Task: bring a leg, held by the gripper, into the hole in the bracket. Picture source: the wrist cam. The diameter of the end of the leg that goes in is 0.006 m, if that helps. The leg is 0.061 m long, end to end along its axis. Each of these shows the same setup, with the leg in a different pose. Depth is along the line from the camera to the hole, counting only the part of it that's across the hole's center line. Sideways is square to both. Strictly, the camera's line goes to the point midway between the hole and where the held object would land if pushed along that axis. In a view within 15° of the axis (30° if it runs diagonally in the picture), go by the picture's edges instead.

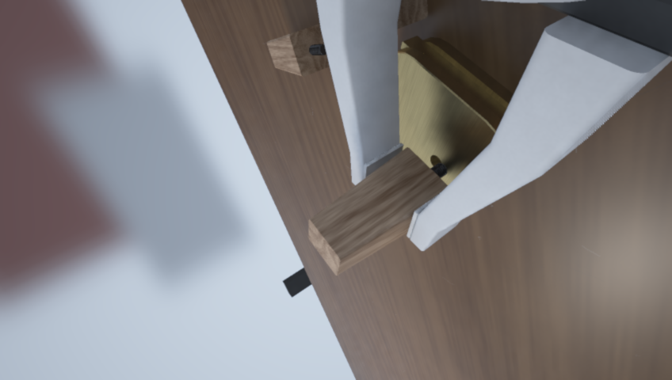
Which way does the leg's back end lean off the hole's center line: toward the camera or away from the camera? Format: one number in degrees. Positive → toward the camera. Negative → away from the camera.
+1
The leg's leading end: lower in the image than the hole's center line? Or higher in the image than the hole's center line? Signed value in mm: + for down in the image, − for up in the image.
+3.9
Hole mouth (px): (435, 161)

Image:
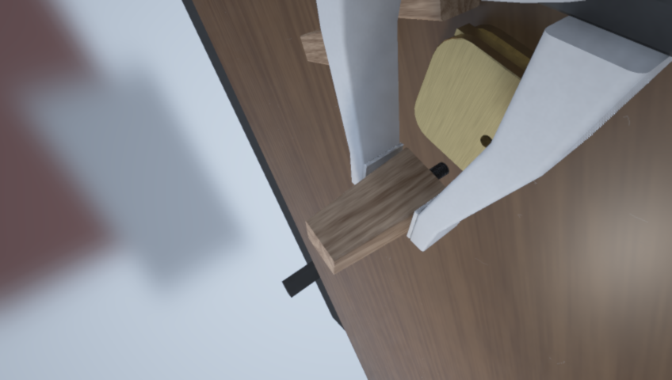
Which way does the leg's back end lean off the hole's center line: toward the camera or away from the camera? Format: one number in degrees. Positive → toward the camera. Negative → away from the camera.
-5
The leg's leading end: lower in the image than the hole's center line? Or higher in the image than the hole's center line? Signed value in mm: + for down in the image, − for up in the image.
-0.7
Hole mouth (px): (486, 141)

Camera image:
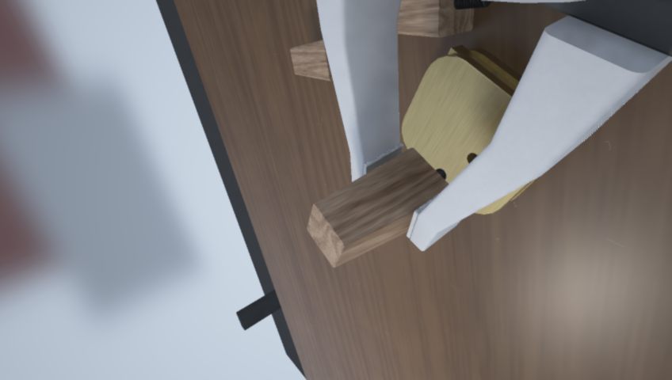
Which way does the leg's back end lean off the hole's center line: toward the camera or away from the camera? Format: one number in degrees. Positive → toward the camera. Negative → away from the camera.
-1
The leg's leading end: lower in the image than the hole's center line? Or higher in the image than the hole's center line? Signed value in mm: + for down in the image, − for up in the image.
-1.1
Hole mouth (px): (473, 159)

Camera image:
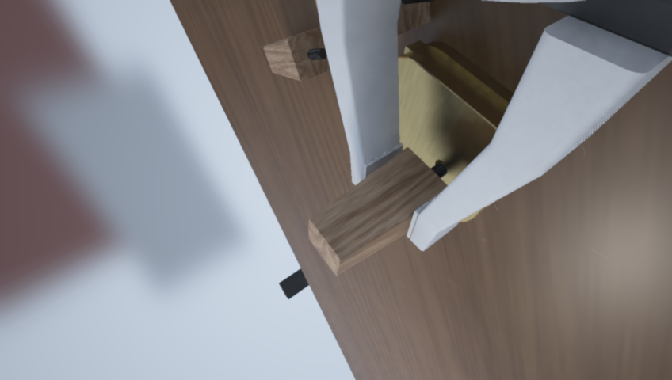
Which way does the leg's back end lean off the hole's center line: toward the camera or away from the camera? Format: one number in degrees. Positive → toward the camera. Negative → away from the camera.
0
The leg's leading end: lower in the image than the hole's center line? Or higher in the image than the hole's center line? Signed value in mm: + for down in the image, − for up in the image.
+1.1
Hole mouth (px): (441, 166)

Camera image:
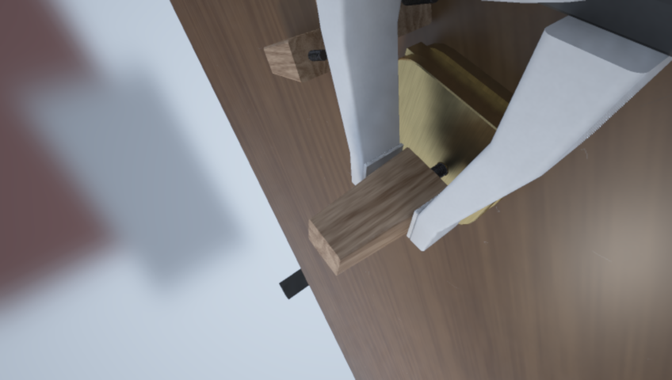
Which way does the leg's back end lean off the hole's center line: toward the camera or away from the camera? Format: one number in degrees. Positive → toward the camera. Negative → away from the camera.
0
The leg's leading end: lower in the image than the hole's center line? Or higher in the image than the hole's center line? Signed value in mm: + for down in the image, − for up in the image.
0.0
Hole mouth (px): (442, 168)

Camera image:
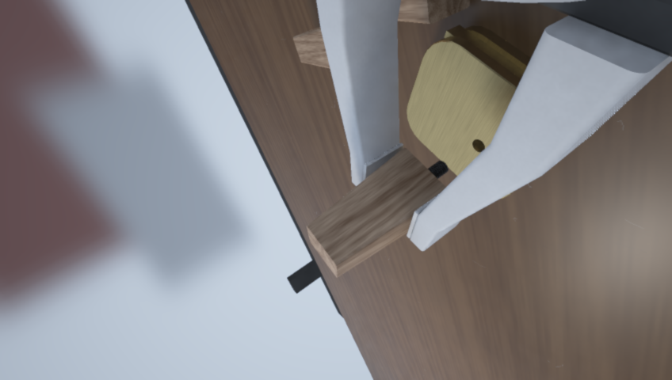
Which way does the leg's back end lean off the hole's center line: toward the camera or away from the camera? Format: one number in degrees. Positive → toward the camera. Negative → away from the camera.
-5
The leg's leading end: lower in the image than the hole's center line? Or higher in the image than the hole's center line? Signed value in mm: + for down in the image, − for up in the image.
-1.3
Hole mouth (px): (478, 145)

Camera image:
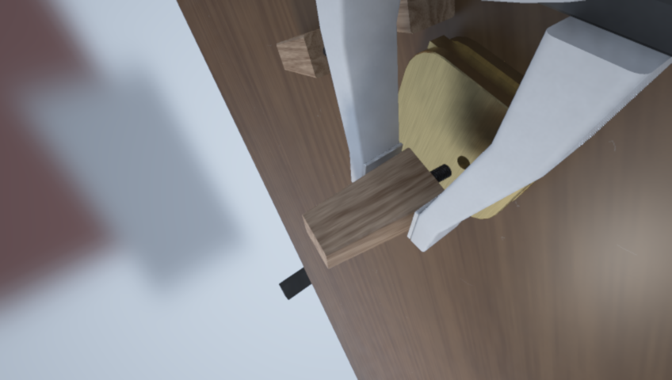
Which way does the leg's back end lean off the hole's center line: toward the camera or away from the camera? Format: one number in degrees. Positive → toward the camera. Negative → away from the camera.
-8
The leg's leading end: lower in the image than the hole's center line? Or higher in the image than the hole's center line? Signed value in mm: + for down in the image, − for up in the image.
-1.2
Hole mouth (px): (463, 162)

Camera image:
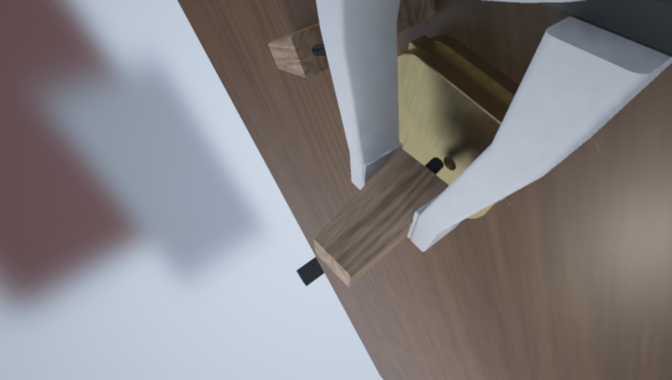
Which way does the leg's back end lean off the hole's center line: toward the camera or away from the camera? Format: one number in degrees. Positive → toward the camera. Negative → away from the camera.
0
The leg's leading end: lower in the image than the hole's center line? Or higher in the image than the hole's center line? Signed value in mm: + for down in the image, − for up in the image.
-3.1
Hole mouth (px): (449, 163)
